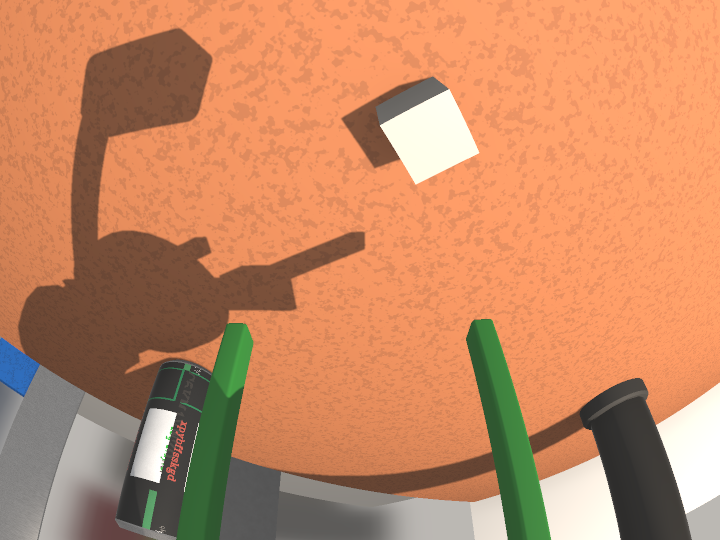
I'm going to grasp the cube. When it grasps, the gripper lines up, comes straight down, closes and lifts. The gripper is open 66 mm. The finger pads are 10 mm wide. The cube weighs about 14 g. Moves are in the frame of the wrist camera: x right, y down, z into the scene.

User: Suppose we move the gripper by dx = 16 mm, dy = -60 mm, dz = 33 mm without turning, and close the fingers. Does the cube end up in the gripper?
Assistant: No.

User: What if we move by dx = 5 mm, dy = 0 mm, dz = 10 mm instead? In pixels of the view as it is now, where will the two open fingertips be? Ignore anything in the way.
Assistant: (276, 327) and (474, 322)

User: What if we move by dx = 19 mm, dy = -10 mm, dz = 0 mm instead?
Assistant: (310, 298) and (522, 293)

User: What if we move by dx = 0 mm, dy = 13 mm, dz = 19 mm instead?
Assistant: (268, 356) and (450, 353)

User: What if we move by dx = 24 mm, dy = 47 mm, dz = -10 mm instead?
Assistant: (330, 485) and (533, 465)

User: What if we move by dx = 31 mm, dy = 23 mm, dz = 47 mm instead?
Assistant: (354, 364) and (497, 357)

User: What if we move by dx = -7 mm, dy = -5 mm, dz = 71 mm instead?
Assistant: (280, 298) and (411, 296)

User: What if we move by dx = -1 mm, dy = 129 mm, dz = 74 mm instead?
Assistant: (304, 510) and (412, 508)
